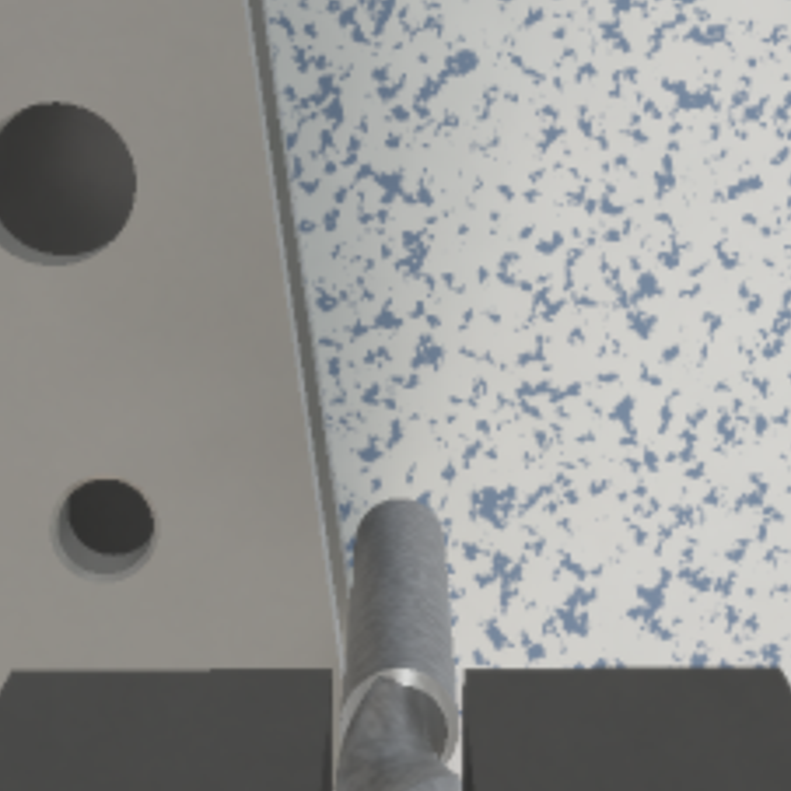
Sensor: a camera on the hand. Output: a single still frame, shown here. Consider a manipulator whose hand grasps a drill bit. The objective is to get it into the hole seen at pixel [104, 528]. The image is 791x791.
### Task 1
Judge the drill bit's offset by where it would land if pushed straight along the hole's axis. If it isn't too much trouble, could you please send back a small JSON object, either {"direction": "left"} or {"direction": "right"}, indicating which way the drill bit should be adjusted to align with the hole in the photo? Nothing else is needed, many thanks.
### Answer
{"direction": "left"}
